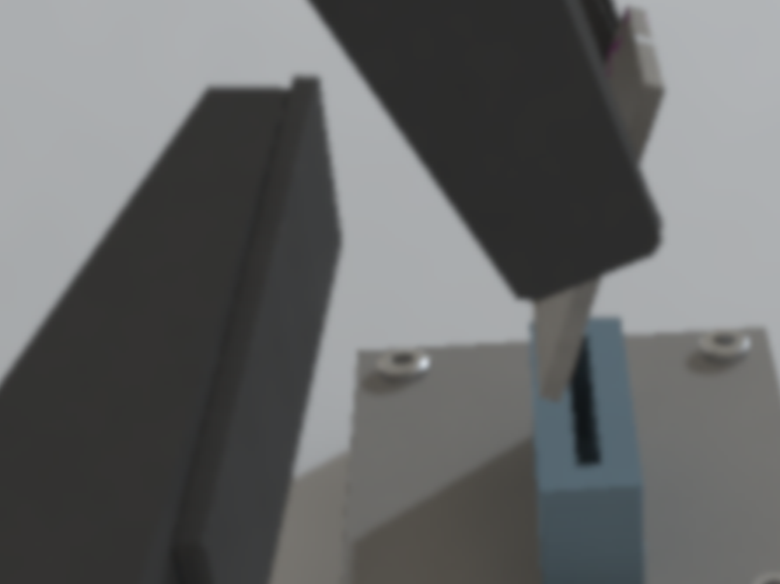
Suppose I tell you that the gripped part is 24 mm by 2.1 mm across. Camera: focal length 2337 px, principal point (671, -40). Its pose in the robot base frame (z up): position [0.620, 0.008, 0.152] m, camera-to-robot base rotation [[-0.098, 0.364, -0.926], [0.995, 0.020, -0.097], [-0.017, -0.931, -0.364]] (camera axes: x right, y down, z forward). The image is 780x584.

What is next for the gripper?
Tilt the gripped part's top 19° left and 6° toward the camera, pivoting on its lower end. Shift the gripped part 3.5 mm right and 4.6 mm away from the camera. Then slide it straight in.
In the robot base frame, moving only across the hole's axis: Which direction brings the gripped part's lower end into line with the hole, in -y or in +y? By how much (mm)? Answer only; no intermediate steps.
+y, 2.7 mm
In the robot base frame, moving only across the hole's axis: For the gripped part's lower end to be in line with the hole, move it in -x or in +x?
-x
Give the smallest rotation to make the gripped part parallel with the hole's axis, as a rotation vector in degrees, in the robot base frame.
[18, 9, 0]
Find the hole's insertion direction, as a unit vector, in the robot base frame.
[0.00, 0.00, -1.00]
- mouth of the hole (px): (582, 397)
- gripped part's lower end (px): (544, 345)
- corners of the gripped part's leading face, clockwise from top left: (531, 292), (550, 297), (560, 404), (538, 398)
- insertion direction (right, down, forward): [0.02, 0.93, 0.36]
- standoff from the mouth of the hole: 8.9 mm
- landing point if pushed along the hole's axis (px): (548, 424)
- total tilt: 20°
